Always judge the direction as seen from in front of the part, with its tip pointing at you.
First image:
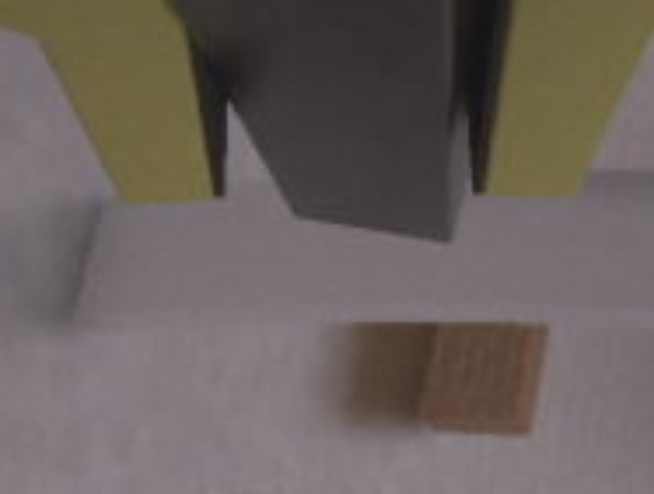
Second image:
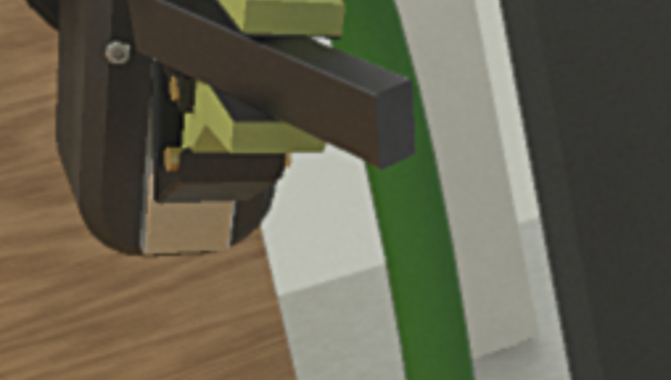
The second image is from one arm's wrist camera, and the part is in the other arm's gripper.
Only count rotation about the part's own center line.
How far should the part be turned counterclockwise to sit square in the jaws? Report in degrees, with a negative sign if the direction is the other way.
-12
